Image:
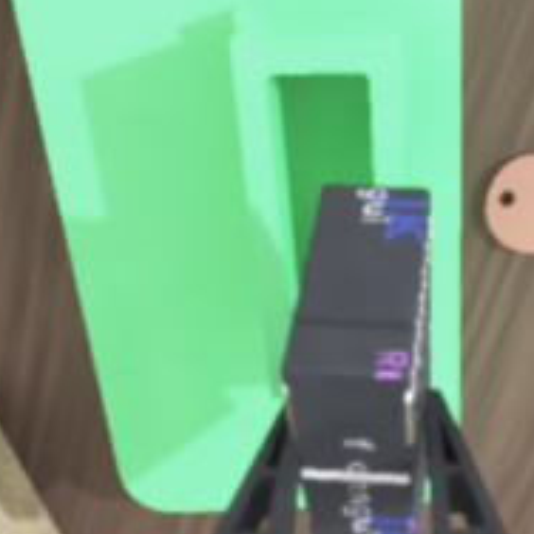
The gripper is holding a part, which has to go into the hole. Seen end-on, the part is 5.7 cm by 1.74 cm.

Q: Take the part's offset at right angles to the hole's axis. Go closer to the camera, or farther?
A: Closer.
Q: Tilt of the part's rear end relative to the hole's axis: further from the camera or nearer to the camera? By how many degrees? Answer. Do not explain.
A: further, 21.0°
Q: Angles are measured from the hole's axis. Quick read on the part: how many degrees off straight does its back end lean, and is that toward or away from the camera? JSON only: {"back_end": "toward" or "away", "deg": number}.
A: {"back_end": "away", "deg": 21.0}
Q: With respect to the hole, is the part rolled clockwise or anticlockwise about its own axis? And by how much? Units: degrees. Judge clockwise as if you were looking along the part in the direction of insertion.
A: clockwise, 0.9°
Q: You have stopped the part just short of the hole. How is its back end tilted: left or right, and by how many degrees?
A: Left, 4.0°
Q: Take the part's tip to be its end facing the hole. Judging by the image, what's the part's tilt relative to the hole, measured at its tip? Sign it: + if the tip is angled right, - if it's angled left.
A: 4.0°
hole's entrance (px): (329, 236)
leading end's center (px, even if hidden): (384, 318)
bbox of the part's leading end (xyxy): [325, 184, 429, 422]
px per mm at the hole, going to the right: 5.3
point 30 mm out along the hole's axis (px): (320, 294)
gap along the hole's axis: 19 mm
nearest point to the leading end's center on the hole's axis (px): (323, 271)
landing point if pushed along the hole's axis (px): (383, 280)
